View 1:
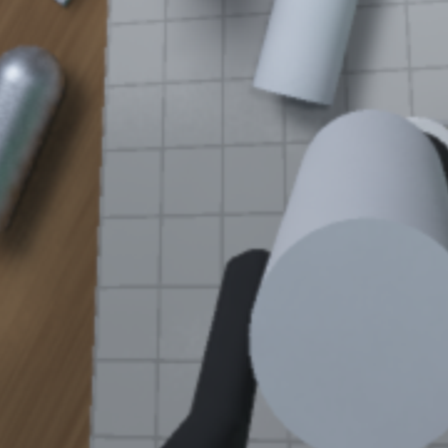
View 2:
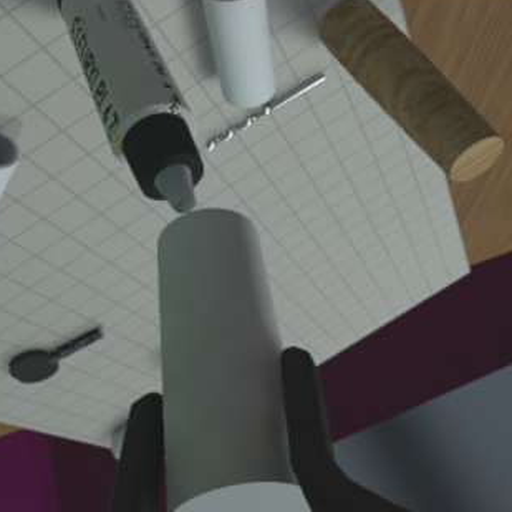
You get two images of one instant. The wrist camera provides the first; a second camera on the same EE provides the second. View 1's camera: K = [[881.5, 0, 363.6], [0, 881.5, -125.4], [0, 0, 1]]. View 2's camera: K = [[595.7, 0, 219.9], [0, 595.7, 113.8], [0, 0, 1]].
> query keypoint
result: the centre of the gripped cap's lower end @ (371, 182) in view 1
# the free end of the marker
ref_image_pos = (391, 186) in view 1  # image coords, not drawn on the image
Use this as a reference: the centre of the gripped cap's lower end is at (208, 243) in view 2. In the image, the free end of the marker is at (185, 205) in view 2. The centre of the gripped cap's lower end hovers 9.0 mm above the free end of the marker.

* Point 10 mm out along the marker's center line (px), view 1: (376, 191)
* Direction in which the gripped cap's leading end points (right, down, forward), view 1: [0.02, 0.07, 1.00]
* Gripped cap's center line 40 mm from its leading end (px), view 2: (239, 486)
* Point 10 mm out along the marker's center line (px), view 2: (204, 247)
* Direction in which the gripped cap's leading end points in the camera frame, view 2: [-0.11, -0.60, 0.79]
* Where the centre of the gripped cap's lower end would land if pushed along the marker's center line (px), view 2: (191, 205)
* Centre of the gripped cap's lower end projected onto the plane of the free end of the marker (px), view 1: (385, 178)

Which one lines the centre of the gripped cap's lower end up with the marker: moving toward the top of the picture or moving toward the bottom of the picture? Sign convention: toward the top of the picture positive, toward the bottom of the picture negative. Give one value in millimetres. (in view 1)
-1.0

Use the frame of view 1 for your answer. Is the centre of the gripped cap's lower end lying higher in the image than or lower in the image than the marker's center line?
Higher

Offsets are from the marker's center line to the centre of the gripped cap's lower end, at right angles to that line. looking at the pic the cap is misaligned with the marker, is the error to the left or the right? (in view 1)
to the left

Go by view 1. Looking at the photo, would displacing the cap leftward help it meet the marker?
No

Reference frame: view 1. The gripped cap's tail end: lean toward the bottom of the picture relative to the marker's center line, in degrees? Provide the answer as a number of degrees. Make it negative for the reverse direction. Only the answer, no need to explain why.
+12.2

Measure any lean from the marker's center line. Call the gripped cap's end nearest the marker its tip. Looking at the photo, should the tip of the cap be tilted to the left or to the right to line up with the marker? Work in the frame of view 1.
To the right.

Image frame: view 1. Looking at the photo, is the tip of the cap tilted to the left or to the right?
To the left.
